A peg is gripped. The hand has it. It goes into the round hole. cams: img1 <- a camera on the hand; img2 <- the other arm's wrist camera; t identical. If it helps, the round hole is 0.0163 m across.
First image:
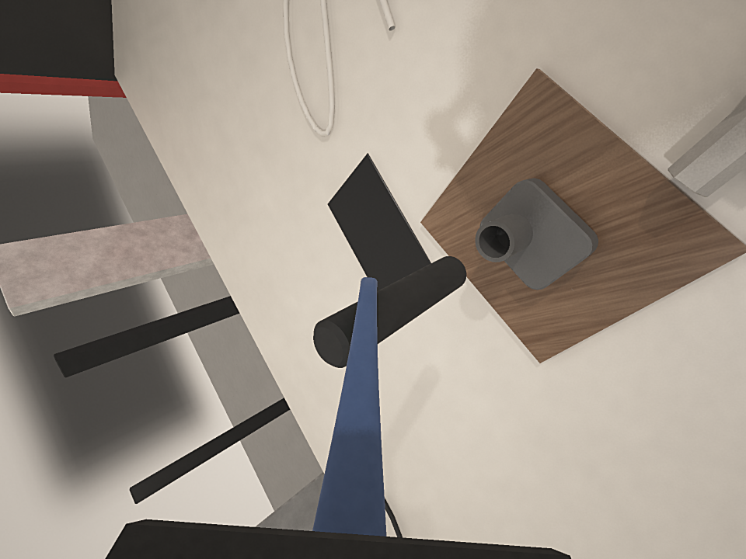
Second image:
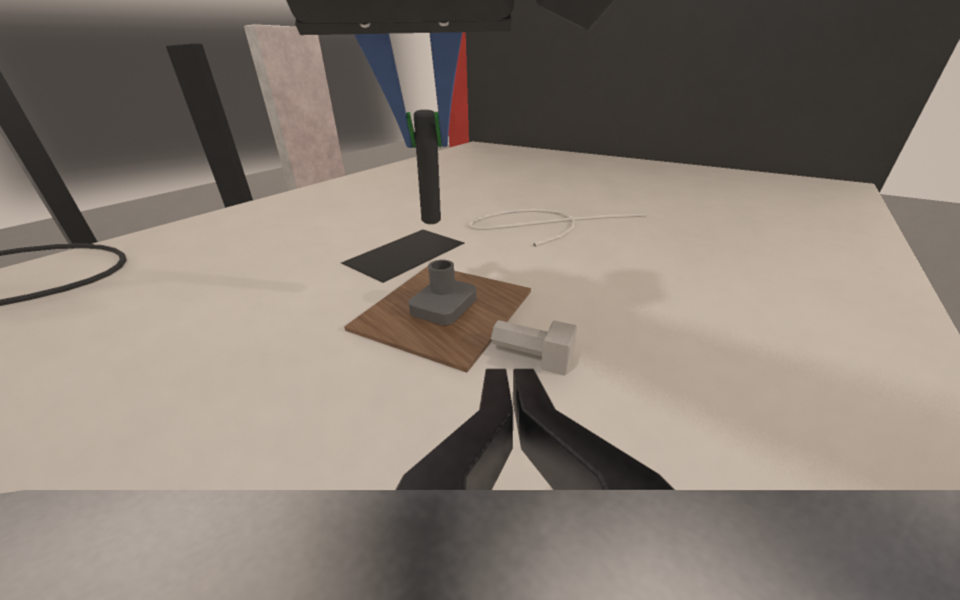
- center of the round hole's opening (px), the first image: [493, 242]
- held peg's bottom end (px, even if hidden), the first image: [452, 271]
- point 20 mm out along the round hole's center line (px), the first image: [473, 251]
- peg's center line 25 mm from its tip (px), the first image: [421, 289]
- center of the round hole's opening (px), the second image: [441, 265]
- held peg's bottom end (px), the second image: [431, 221]
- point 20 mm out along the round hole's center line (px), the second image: [439, 241]
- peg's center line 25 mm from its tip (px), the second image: [429, 188]
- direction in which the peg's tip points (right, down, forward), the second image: [-0.02, 0.80, 0.60]
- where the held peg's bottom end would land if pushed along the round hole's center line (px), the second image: [435, 265]
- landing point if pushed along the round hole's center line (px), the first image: [493, 251]

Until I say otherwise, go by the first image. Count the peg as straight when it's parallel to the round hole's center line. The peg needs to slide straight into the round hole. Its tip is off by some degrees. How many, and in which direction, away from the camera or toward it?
6 degrees, away from the camera.

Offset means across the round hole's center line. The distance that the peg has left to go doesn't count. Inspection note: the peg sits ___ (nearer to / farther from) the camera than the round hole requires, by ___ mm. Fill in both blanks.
Farther from, 2.5 mm

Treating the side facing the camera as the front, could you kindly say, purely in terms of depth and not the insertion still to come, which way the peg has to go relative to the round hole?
Toward the front

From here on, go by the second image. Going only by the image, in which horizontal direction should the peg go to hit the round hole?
Rightward
